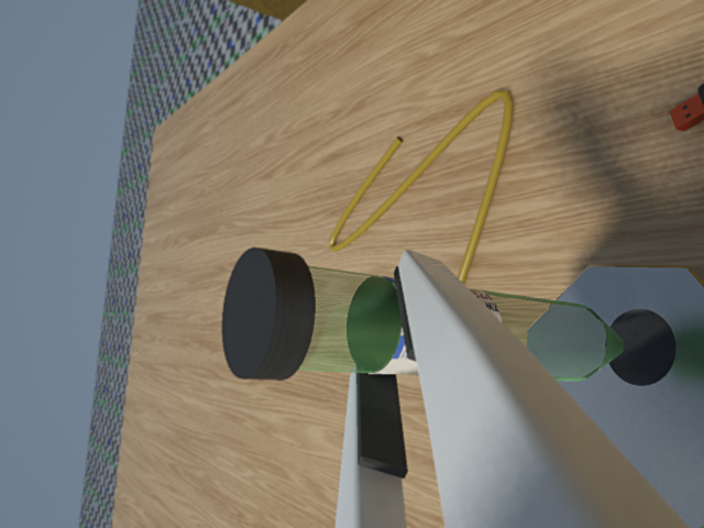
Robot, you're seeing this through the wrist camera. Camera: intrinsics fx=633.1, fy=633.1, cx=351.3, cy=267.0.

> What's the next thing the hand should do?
It's lined up and straight, so guide it straight in.
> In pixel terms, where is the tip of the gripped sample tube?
(616, 345)
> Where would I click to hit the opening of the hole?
(638, 347)
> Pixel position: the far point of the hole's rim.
(605, 344)
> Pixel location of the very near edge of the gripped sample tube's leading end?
(624, 346)
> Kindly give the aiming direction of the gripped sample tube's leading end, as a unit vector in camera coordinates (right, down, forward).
[0.84, 0.12, 0.53]
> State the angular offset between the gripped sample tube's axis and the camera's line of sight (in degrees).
35°
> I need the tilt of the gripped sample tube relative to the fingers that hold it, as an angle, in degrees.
64°
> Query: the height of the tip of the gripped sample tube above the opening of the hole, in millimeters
11 mm
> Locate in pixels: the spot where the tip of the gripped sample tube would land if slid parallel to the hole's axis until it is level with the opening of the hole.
(639, 347)
